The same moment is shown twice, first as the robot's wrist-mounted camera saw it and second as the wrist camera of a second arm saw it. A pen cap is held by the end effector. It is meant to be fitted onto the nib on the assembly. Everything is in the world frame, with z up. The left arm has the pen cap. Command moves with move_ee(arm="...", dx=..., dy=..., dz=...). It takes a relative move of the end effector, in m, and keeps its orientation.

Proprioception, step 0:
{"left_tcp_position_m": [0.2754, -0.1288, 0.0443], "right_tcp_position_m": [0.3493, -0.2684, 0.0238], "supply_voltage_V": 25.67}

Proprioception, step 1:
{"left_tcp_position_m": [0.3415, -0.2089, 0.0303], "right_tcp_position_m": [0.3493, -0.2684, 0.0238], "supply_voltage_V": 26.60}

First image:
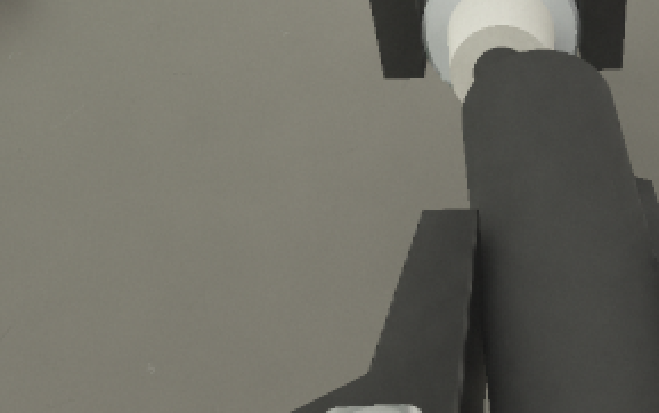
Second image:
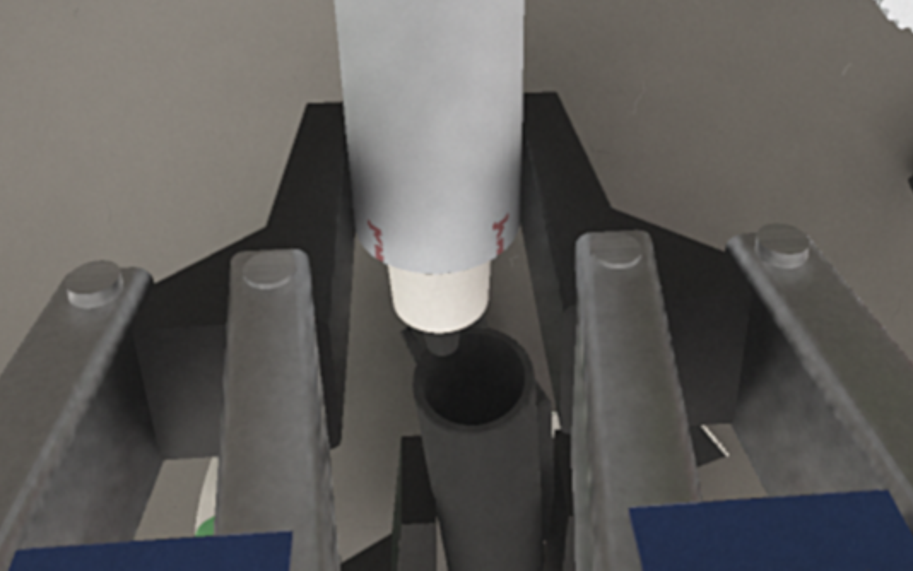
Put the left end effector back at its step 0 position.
move_ee(arm="left", dx=-0.0661, dy=0.0801, dz=0.0140)
